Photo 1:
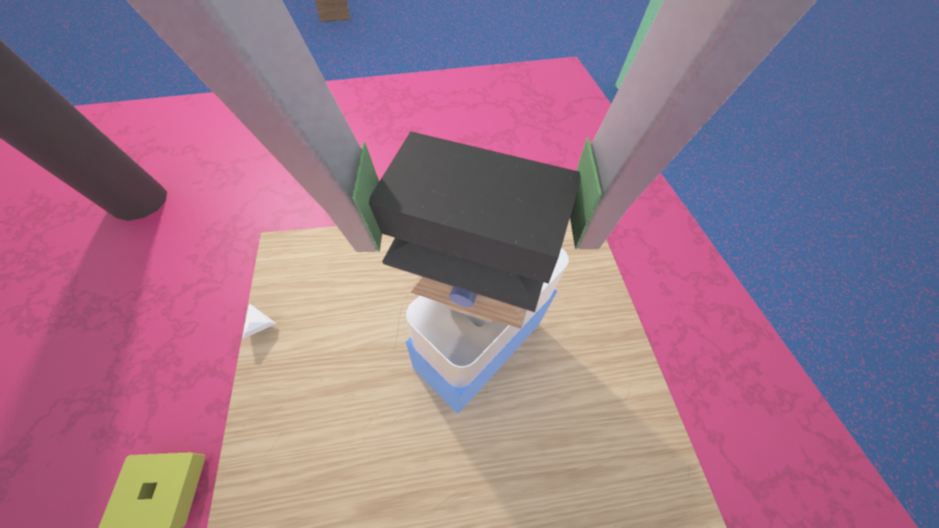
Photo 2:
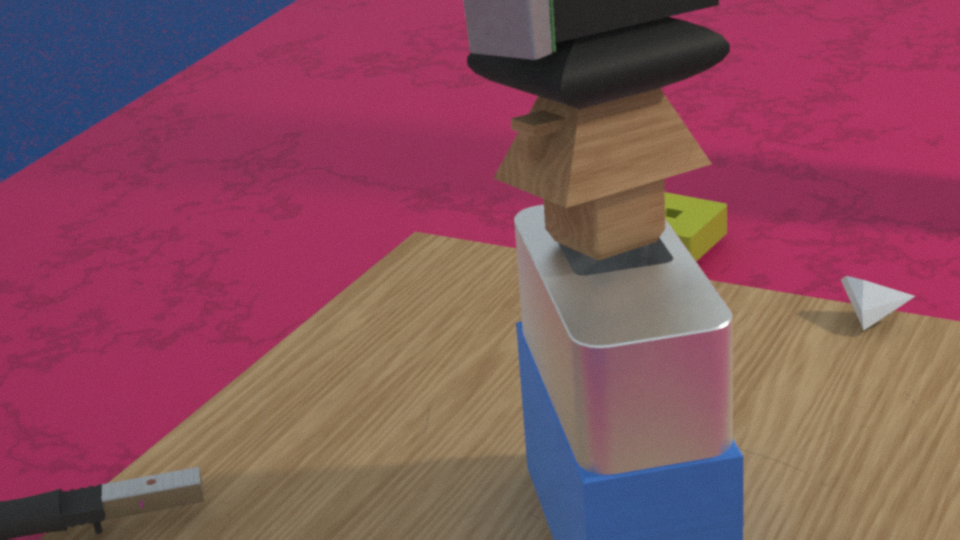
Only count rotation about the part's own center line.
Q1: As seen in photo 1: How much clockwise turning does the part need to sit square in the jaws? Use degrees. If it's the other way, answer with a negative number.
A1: -19.8
